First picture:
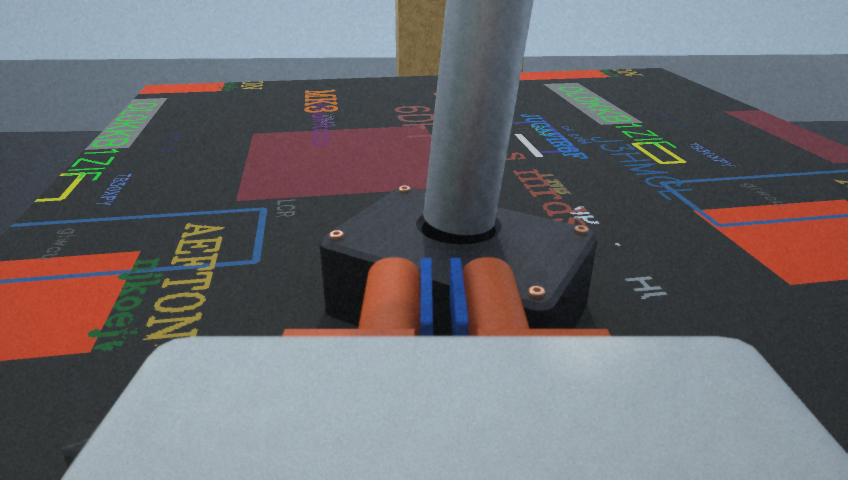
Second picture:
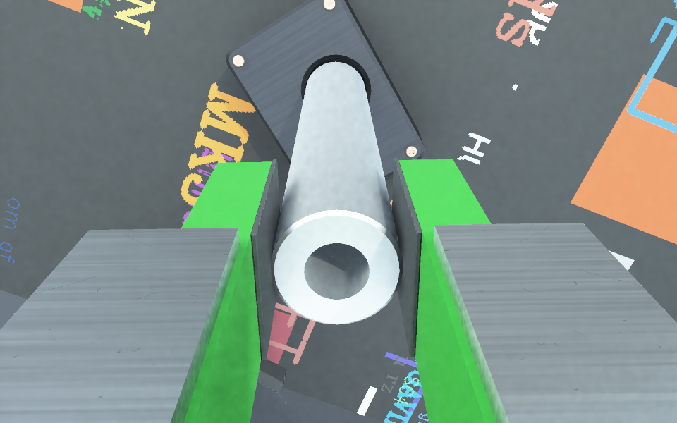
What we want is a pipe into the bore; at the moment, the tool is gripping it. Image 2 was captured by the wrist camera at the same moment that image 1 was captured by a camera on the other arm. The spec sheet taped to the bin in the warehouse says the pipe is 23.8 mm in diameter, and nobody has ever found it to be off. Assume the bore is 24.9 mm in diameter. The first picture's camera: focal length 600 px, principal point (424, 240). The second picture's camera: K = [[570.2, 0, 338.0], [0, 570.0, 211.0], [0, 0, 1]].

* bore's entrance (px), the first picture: (458, 223)
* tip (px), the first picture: (459, 217)
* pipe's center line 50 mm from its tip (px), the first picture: (480, 65)
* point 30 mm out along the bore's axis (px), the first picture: (461, 137)
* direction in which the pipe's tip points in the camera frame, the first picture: [-0.10, 0.86, 0.49]
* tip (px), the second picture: (335, 92)
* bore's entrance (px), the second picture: (335, 90)
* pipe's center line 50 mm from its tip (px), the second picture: (335, 127)
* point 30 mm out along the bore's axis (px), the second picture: (330, 104)
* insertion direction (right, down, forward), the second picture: [0.06, -0.36, 0.93]
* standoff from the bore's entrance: 2.5 mm
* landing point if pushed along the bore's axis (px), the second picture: (335, 91)
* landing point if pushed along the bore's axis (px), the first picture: (458, 224)
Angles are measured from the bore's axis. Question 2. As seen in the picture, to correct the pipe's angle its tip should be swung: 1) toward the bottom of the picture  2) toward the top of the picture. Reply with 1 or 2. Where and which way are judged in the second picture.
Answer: 1
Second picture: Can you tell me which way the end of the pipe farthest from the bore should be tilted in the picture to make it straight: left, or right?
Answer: Left
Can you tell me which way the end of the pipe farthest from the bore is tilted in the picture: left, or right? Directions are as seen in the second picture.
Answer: Right
